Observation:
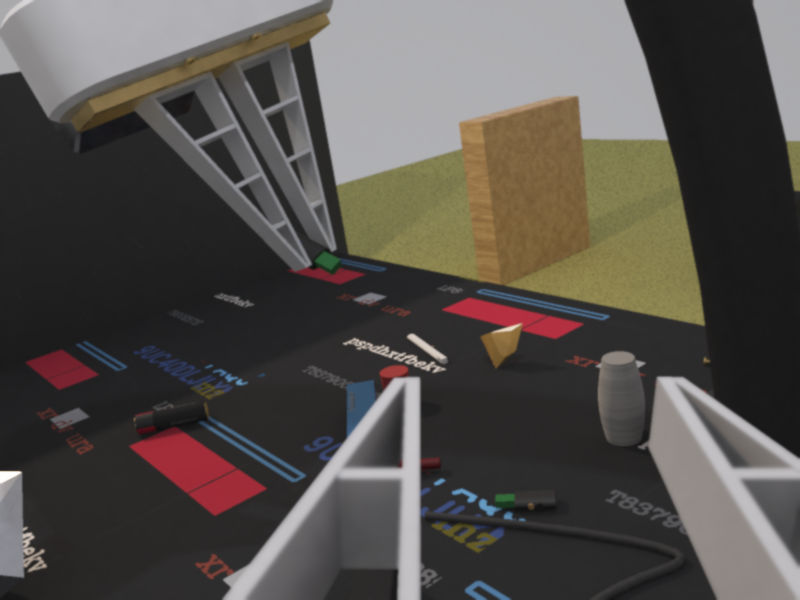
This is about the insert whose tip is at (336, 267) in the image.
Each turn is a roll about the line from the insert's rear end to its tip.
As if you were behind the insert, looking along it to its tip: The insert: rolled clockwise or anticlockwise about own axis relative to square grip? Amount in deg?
clockwise, 17°
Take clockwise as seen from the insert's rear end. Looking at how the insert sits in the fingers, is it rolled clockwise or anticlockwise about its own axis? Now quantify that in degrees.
clockwise, 17°
